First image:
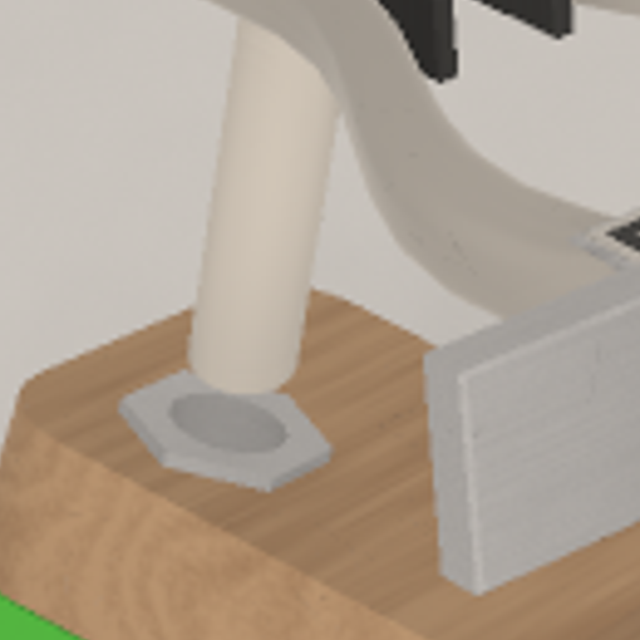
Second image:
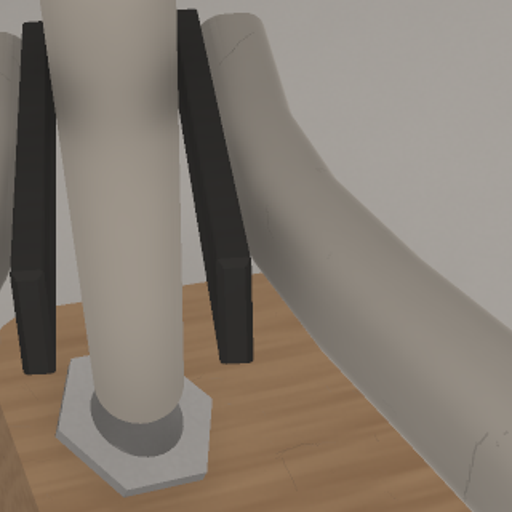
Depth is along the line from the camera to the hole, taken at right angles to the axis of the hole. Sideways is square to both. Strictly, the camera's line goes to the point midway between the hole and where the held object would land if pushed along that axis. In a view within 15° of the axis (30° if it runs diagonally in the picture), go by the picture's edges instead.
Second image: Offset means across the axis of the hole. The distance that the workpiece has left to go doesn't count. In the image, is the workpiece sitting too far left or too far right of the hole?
Left
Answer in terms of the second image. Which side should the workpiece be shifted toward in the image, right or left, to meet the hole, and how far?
Right, 1.6 mm
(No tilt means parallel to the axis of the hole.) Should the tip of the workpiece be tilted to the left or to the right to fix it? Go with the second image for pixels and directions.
The tip should be tilted to the left.
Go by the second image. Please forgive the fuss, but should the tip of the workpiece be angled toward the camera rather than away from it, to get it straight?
Yes
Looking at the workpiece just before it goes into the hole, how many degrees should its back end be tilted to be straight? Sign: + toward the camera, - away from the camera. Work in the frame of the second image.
-15.6°
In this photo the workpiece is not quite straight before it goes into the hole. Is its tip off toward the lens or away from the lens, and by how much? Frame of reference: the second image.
Away from the lens, 15.6°
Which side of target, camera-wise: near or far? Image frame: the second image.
Near.
